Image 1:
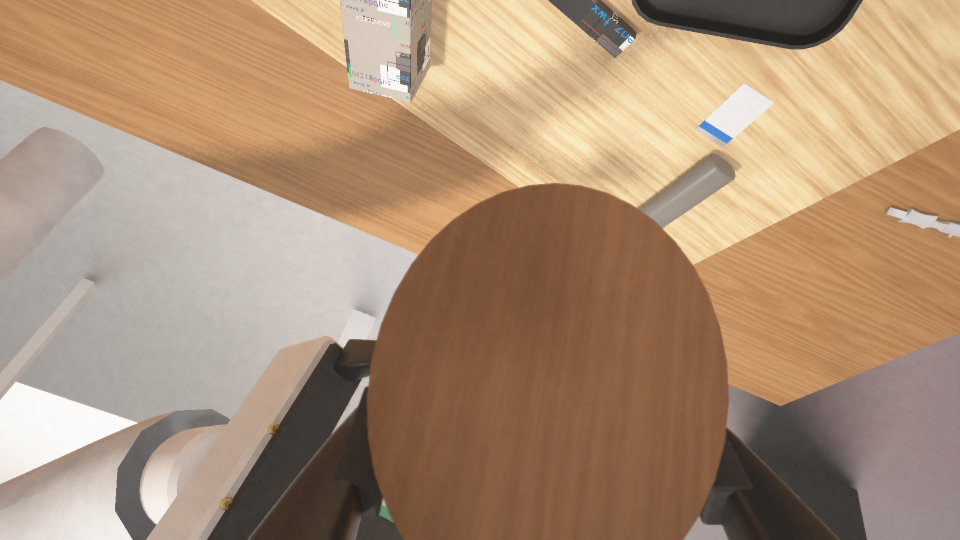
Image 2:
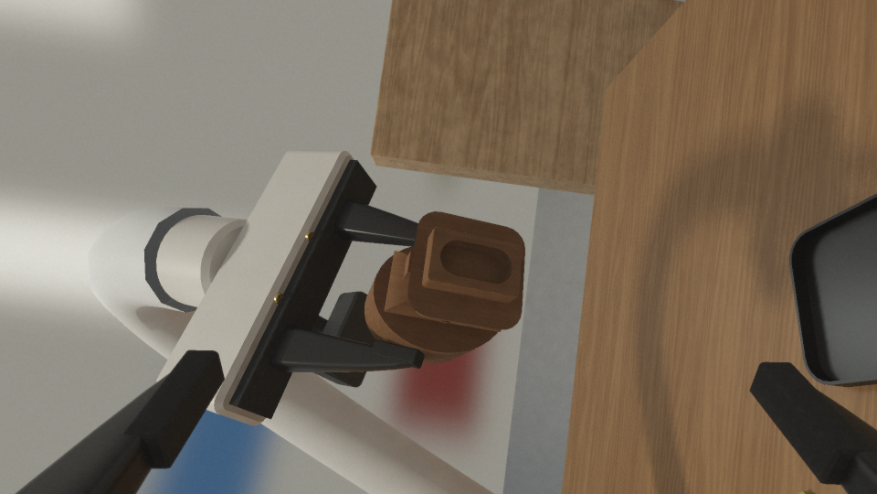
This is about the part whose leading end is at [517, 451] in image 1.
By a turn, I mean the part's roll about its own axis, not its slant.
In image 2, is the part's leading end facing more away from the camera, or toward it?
toward
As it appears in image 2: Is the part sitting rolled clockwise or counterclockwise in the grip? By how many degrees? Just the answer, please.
counterclockwise, 12°
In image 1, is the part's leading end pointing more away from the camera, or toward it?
away
